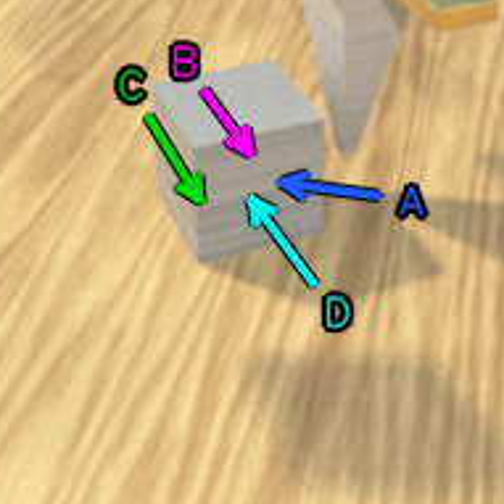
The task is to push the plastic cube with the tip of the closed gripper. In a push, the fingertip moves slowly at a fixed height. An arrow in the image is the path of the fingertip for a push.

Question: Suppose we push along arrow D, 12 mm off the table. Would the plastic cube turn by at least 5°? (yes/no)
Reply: no
